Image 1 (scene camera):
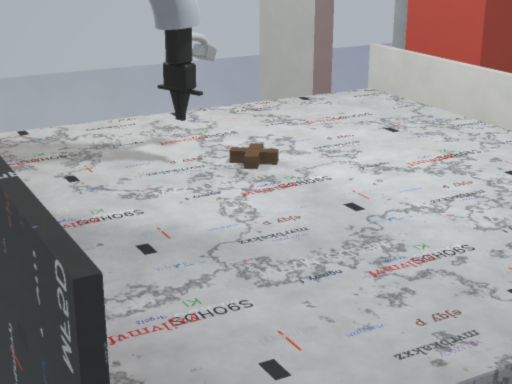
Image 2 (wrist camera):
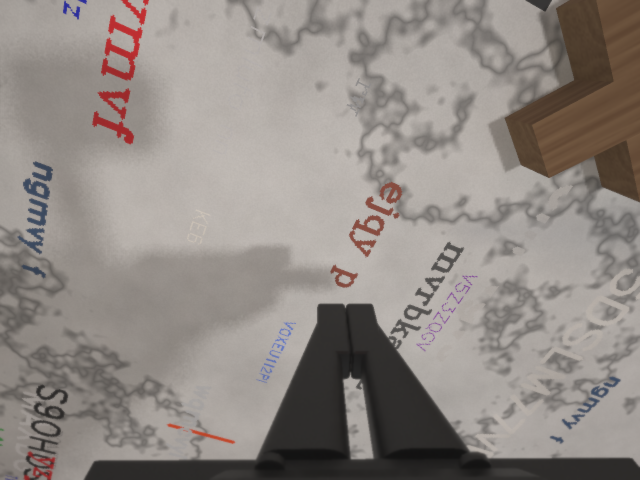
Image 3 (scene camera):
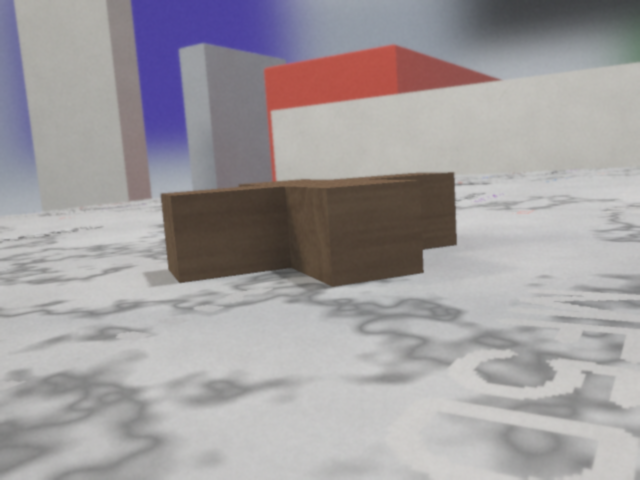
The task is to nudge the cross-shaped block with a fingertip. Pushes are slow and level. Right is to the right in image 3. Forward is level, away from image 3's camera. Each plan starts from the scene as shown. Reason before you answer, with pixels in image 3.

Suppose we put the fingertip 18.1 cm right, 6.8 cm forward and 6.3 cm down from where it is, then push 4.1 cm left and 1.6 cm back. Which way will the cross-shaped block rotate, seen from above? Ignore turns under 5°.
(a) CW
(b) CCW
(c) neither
Center of mass: [313, 220]
Path: [482, 210] to [366, 223]
Looking along the push, its line passes 0.1 cm right of the center of mass.
That leaves almost no lever to turn it.
Answer: c

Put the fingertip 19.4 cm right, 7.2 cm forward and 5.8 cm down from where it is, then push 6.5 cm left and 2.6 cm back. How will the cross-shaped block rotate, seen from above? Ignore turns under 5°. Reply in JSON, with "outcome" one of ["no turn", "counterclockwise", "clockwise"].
Center of mass: [313, 220]
Path: [518, 192] to [331, 211]
The line of the push goes through the center of mass.
That leaves almost no lever to turn it.
Answer: {"outcome": "no turn"}

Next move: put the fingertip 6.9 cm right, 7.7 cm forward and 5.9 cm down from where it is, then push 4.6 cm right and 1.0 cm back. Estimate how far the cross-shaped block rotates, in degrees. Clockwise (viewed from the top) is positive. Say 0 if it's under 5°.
Center of mass: [313, 220]
Path: [161, 218] to [288, 212]
Looking along the push, its line passes 2.0 cm left of the center of mass.
Pushing on the left turns it clockwise.
Answer: 25

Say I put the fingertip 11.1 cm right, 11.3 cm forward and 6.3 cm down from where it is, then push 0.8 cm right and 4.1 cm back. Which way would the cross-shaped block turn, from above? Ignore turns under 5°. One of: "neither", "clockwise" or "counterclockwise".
Center of mass: [313, 220]
Path: [285, 213] to [302, 222]
Looking along the push, its line passes 0.1 cm left of the center of mass.
That leaves almost no lever to turn it.
Answer: neither

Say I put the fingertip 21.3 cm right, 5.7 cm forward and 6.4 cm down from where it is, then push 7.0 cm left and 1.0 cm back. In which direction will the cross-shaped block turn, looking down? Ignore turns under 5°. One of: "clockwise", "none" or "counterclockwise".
Center of mass: [313, 220]
Path: [595, 209] to [378, 227]
Looking along the push, its line passes 0.1 cm left of the center of mass.
That leaves almost no lever to turn it.
Answer: none
